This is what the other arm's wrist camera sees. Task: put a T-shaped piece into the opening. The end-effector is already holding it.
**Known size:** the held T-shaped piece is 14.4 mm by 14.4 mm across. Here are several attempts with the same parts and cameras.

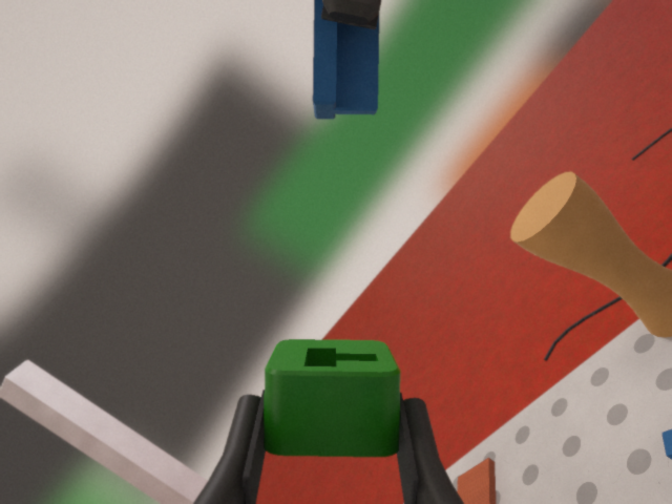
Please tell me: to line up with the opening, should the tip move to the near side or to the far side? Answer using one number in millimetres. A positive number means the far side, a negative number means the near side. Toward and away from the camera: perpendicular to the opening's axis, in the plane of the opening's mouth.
0.0
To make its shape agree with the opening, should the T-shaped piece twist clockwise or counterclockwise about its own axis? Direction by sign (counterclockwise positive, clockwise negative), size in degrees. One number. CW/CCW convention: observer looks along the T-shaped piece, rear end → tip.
0
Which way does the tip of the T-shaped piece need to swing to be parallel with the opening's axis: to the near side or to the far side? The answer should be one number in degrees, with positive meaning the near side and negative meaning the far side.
0
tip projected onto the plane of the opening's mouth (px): (341, 356)
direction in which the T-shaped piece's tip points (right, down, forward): [-0.01, 1.00, 0.02]

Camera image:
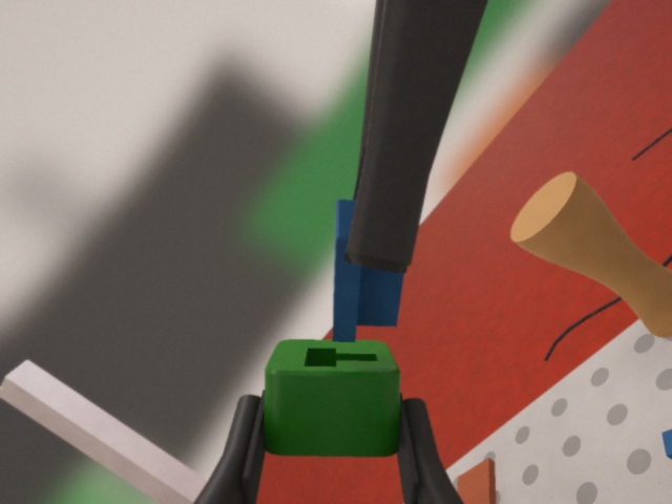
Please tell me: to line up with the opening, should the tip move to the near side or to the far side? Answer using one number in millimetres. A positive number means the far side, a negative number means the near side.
+0.1
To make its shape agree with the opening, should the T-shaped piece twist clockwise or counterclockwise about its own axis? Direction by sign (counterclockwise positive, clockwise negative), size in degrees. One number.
0
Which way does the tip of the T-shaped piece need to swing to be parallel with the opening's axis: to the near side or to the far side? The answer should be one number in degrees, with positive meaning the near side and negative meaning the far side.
+34
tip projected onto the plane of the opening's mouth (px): (363, 357)
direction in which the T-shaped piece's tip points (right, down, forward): [-0.02, 0.81, 0.58]

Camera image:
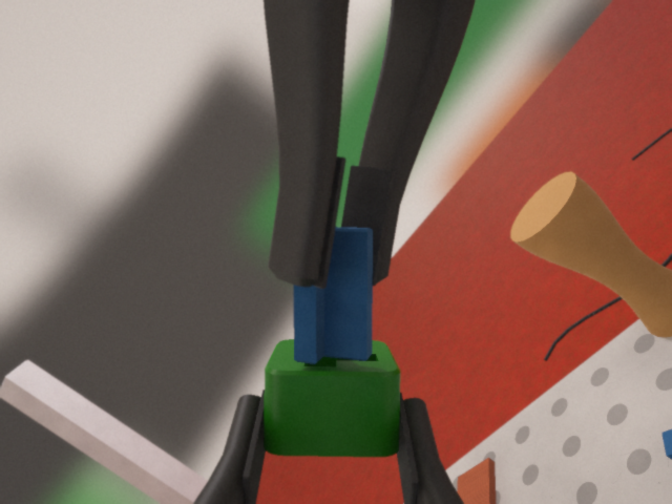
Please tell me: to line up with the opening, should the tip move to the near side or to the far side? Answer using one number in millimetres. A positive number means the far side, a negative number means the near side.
+5.6
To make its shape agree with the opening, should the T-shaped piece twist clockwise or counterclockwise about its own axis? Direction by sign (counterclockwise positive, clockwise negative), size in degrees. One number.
+19
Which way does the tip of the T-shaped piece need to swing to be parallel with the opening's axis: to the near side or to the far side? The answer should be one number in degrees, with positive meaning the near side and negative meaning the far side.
+5
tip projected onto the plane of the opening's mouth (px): (337, 363)
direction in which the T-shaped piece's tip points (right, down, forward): [0.00, 0.99, 0.11]

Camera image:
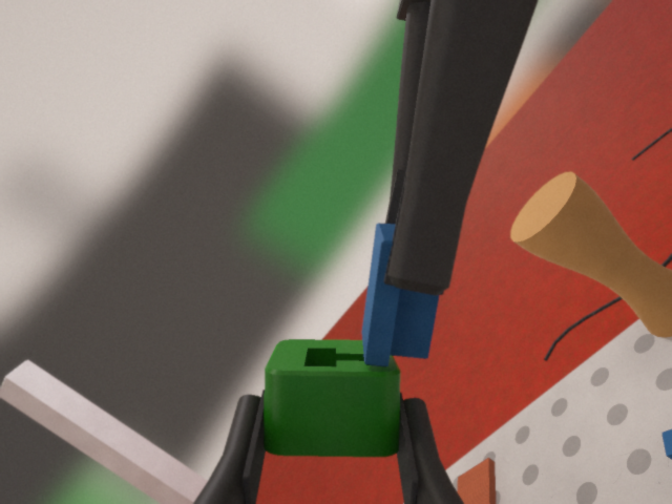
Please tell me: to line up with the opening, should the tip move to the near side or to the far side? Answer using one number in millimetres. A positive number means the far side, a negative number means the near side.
+0.9
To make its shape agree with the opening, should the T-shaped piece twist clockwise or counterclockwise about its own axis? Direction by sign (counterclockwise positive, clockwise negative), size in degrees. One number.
0
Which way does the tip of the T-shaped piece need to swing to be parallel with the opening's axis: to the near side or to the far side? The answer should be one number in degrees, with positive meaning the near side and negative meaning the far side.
+16
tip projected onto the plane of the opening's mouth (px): (394, 359)
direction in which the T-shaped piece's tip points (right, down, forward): [-0.10, 0.95, 0.30]

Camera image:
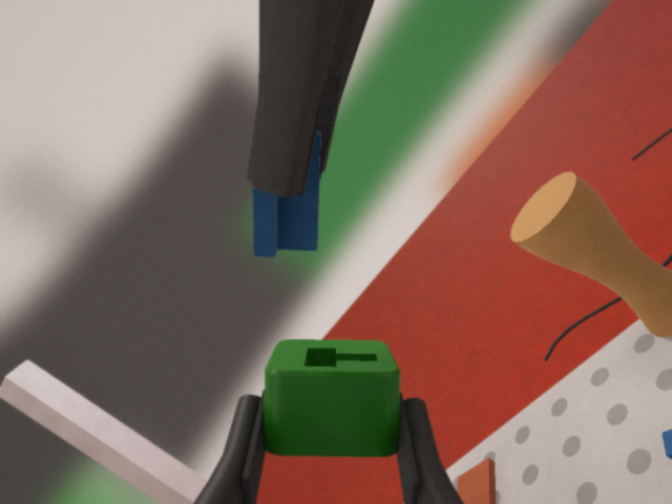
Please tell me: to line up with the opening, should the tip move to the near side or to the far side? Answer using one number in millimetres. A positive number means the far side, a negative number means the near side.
-7.7
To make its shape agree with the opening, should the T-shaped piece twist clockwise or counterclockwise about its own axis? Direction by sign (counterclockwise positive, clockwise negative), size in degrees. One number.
-1
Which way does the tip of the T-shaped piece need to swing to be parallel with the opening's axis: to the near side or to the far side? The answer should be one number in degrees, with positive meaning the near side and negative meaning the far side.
+18
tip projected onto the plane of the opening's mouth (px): (286, 348)
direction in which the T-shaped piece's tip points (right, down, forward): [-0.04, 0.94, 0.34]

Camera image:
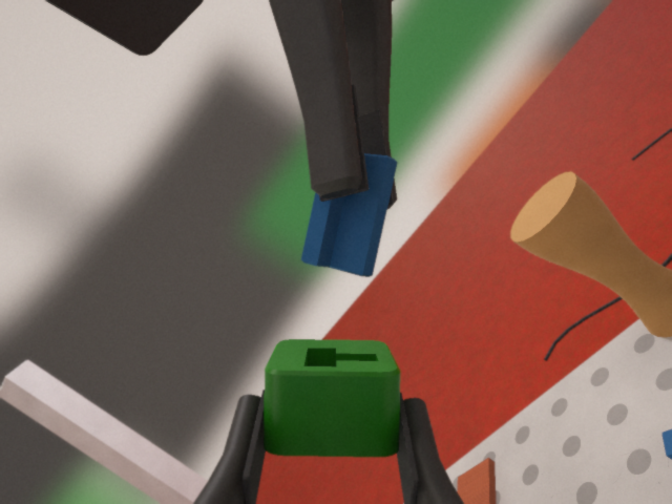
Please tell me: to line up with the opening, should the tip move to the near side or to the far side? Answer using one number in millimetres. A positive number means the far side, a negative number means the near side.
-4.3
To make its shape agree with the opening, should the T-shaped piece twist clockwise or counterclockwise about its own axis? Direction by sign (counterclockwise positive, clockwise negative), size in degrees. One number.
+36
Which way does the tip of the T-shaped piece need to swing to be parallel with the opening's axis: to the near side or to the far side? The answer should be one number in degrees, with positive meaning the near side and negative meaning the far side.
0
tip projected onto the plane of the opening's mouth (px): (340, 352)
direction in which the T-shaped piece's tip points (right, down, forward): [-0.21, 0.98, 0.03]

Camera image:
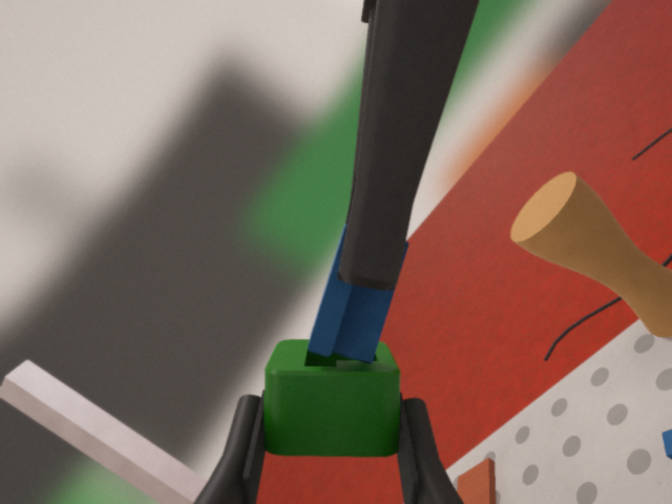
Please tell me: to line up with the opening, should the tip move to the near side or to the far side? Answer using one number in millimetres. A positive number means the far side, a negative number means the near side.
+4.7
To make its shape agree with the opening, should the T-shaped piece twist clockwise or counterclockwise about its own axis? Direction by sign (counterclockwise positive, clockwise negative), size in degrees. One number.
0
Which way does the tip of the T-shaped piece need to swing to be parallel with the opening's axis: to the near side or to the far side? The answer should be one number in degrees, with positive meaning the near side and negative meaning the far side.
-1
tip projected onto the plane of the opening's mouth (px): (339, 362)
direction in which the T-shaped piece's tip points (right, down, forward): [-0.30, 0.96, 0.01]

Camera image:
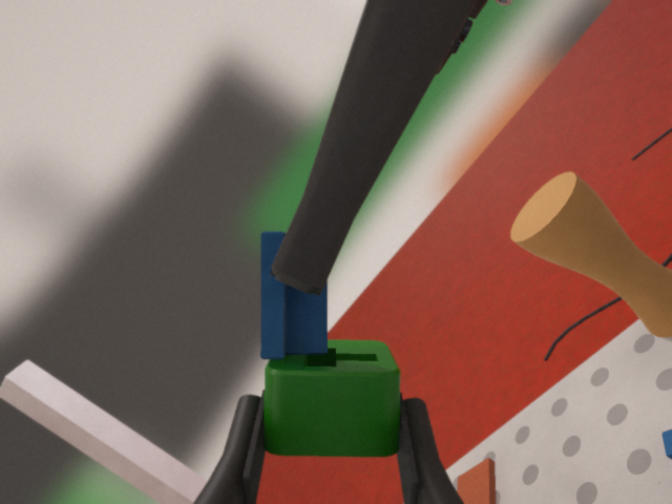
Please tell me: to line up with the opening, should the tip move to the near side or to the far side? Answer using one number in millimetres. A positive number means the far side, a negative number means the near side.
-0.8
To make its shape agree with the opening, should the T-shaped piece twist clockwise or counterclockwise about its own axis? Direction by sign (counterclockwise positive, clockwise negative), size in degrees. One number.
0
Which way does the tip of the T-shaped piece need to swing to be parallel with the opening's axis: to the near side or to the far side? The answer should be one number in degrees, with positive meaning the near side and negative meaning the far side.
-2
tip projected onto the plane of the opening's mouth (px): (296, 355)
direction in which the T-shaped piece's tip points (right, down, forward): [0.00, 1.00, -0.02]
